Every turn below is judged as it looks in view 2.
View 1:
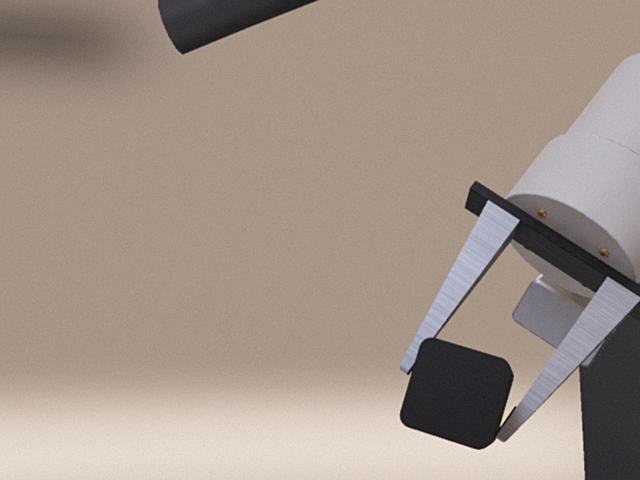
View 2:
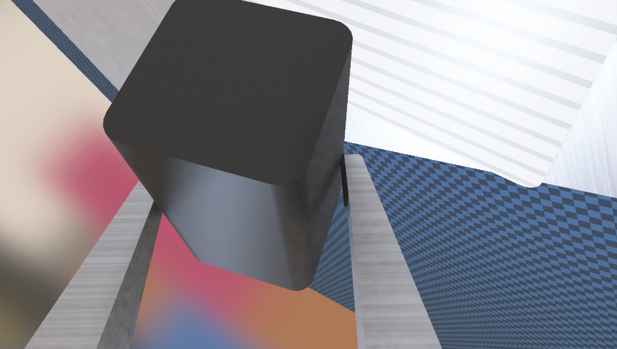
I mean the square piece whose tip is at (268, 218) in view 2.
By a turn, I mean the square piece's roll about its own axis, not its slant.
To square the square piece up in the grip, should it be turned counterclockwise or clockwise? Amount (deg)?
Counterclockwise, 18 deg
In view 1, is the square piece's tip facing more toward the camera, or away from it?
Toward
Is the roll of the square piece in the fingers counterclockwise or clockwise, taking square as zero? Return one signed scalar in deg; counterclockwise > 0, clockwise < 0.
-18
